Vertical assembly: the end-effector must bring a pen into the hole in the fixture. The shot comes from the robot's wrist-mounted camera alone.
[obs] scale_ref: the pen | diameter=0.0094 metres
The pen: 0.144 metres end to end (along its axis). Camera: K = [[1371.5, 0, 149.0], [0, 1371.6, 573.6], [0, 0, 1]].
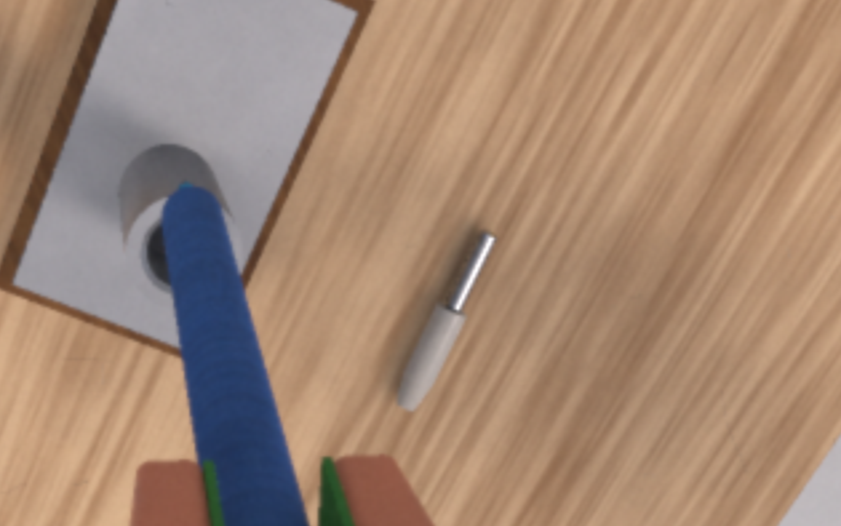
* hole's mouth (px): x=183, y=253
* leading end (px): x=184, y=183
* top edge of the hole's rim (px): x=184, y=216
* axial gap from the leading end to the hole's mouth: 6.4 mm
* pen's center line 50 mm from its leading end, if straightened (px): x=211, y=265
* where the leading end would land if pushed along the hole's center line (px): x=181, y=175
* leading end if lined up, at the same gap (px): x=186, y=263

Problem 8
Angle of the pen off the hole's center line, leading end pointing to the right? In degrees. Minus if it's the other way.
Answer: 1

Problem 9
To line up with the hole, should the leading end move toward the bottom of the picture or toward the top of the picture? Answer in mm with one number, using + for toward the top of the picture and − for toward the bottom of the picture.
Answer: -13.3

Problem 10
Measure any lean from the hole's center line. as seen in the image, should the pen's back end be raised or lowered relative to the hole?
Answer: it should be raised.
